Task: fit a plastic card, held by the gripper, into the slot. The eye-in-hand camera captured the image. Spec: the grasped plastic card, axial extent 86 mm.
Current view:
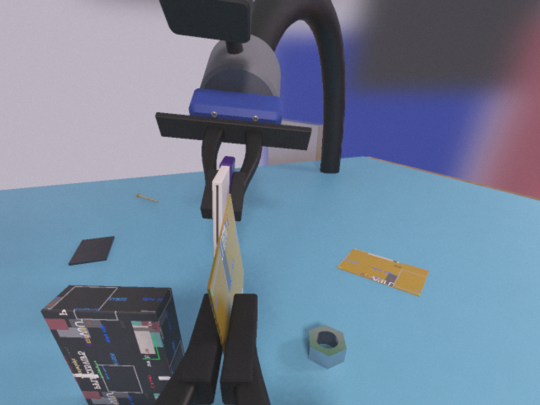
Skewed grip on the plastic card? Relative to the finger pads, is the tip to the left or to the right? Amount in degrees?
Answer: 3° left
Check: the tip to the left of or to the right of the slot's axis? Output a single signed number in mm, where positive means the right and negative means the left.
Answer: 13.5
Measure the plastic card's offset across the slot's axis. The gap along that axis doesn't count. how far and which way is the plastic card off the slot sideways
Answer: 13.5 mm right
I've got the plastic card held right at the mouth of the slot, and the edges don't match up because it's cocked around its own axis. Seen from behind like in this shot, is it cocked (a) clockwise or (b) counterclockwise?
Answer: b
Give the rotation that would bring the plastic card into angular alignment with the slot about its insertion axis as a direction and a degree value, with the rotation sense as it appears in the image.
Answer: clockwise 11 deg
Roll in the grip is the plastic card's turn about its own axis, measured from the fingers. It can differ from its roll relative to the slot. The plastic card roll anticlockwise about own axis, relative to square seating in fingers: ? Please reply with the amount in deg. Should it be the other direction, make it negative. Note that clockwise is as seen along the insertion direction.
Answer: 6
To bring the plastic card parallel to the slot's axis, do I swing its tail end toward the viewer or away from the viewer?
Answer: Away
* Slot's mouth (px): (217, 225)
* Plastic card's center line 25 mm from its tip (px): (234, 257)
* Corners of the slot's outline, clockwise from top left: (216, 186), (218, 186), (218, 259), (216, 259)
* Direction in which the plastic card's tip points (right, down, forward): [-0.06, -0.47, 0.88]
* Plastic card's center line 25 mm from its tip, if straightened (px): (232, 259)
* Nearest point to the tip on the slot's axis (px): (213, 235)
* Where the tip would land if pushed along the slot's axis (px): (239, 226)
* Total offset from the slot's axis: 14.0 mm
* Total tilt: 4°
